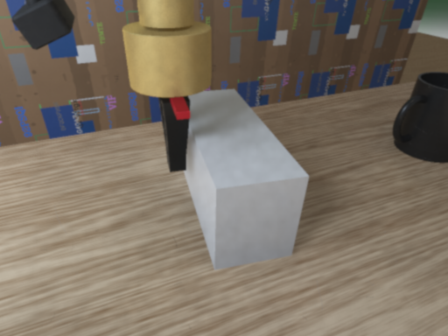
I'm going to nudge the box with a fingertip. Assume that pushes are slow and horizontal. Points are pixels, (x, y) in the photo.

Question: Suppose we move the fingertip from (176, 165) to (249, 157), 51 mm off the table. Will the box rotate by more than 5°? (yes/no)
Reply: no
